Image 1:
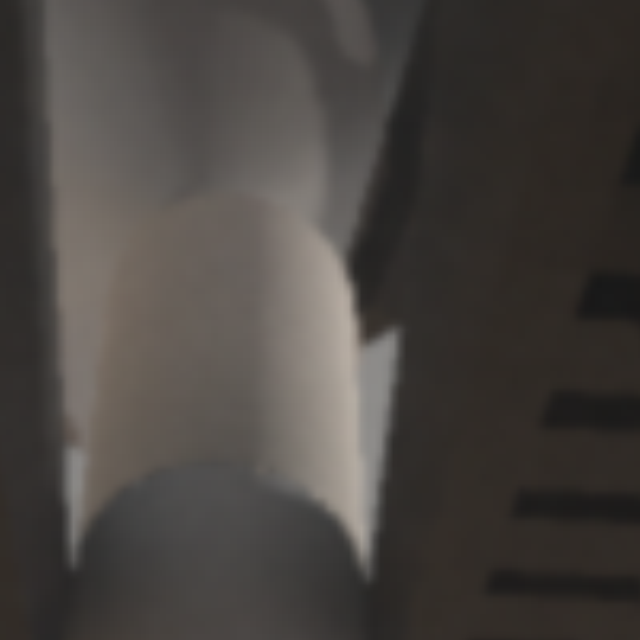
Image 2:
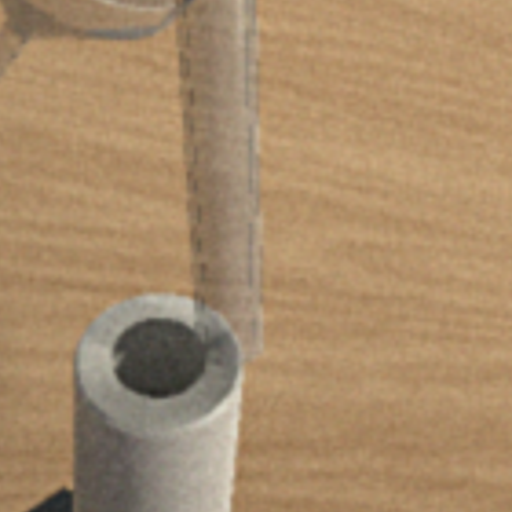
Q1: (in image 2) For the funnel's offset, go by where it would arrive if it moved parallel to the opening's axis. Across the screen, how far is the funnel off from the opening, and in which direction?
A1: 6.2 mm to the right
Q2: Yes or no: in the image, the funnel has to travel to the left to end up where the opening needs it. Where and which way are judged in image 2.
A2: Yes
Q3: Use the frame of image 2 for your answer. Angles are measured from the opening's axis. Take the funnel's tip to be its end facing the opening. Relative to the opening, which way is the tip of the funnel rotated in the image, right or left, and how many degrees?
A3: Right, 6 degrees
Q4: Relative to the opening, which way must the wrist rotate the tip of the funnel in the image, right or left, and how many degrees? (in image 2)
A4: Left, 6 degrees
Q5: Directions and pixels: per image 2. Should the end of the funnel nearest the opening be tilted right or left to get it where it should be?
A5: left
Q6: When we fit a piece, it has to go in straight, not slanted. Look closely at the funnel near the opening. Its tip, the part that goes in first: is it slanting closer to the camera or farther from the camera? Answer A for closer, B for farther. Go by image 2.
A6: A
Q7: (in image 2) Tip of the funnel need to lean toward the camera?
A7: No
